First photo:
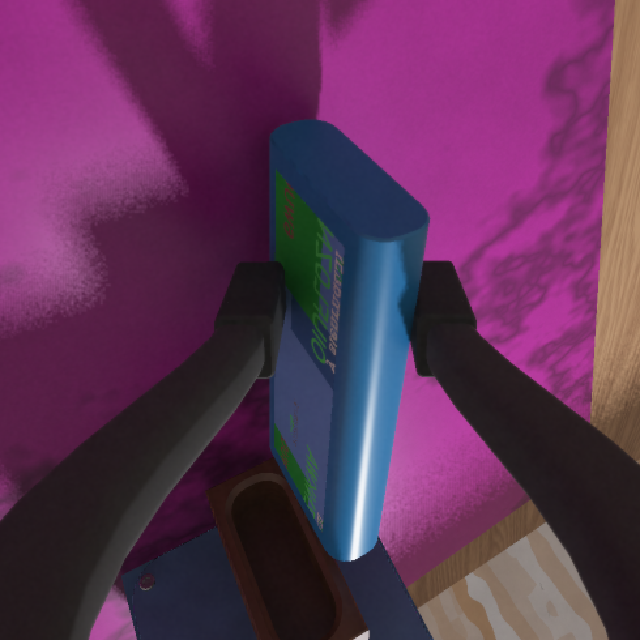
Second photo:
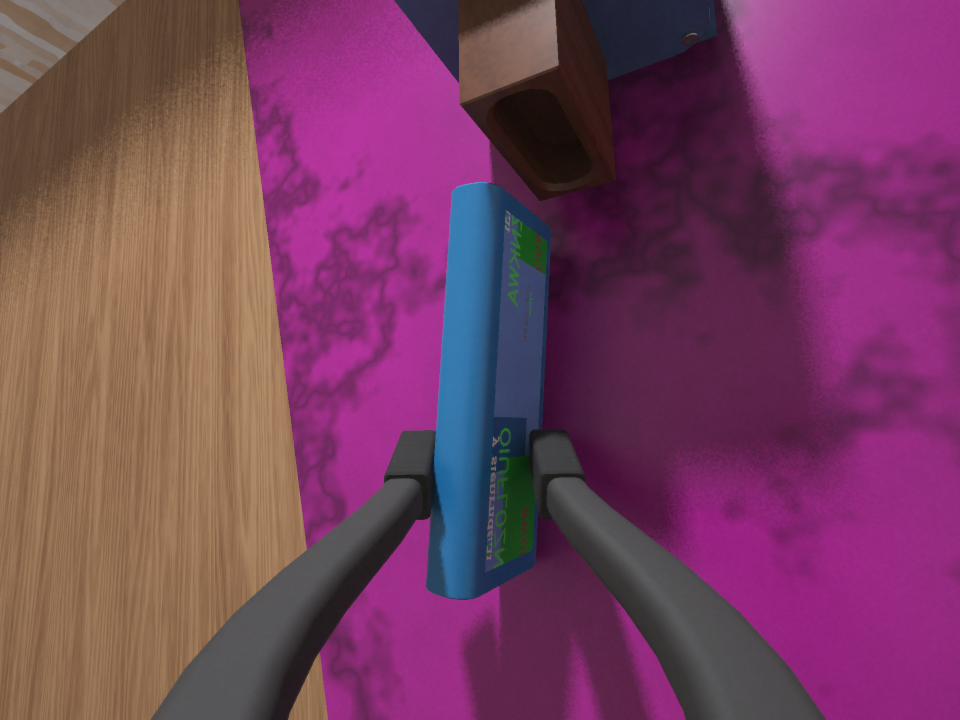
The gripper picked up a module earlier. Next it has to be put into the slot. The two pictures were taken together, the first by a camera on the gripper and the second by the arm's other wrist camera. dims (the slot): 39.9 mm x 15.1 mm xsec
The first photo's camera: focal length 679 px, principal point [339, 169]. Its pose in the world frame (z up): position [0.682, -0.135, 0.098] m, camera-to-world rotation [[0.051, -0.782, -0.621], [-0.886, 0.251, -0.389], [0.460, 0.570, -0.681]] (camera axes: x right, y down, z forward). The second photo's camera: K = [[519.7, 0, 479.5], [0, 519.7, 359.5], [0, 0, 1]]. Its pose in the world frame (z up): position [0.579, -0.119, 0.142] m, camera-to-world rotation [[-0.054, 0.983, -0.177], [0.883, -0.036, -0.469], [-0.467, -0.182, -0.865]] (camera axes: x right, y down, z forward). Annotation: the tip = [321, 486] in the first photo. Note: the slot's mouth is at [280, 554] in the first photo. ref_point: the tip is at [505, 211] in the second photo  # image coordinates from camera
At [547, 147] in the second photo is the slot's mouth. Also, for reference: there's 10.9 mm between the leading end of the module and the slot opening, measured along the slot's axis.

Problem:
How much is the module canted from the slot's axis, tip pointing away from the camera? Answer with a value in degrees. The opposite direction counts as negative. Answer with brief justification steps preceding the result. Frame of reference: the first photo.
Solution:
If it were straight, the module would be seen about 25° from end-on
It's seen about 32° from end-on
Its tail end leans 32 - 25 = 7° away from the camera, so its tip points toward the camera
=> -7
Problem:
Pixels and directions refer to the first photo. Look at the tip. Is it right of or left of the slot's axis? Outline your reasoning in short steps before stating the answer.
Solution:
Tip at [321, 486], slot at [280, 554]
Gap along the axis ≈ 10.9 mm
Pushed straight in, it lands at [322, 505]
Its miss has a component of 48.6 px right
Scale that way ≈ 4.01 px/mm
Offset = 48.6 / 4.01 = 12.1 mm
=> right
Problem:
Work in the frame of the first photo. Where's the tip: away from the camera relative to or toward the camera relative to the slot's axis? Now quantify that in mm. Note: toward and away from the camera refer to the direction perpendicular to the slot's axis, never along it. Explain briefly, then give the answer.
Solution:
The first photo: tip at [321, 486], slot at [280, 554]
The second photo: tip at [505, 211], slot at [547, 147]
Let g be the gap along the axis, d the offset away from the first photo's camera, and s the offset to the right in the first photo
s ≈ 12.1 mm
In the first photo it looks 11.8 mm out along the axis: 0.35 g + 0.93 d - 0.08 s = 11.8
In the second photo it looks 14.7 mm out along the axis: 0.83 g + 0.56 d + 0.02 s = 14.7
Solving: g = 10.9 mm, d = 9.6 mm
=> 9.6 mm away
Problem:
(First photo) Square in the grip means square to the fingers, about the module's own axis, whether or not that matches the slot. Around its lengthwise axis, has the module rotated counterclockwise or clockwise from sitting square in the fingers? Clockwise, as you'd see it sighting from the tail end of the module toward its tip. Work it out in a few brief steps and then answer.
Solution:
Across its tip, its midline runs from [298, 498] to [343, 474]
Square in the fingers, that would run from [295, 485] to [347, 487]
So it's rolled about 30° counterclockwise
=> counterclockwise
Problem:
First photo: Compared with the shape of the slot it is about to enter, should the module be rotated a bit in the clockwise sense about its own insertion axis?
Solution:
Yes
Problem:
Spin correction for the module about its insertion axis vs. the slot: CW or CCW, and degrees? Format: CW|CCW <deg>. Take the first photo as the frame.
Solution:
CW 3
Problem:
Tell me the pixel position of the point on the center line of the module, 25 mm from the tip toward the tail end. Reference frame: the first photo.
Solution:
[325, 423]
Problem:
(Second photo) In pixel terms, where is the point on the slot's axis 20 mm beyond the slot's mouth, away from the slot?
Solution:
[550, 221]
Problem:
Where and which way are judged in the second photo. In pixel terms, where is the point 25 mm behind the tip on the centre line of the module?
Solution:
[500, 304]
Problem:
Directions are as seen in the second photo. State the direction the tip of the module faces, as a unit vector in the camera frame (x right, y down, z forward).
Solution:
[0.06, -0.99, 0.09]
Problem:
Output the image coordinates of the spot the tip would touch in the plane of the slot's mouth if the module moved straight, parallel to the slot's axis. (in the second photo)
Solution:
[504, 175]
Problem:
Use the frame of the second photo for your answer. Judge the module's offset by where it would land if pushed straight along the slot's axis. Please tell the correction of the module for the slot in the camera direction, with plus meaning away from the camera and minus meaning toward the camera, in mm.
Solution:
-10.6 mm
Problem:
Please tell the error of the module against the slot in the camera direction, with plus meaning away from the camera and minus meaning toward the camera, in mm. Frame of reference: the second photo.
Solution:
+10.6 mm
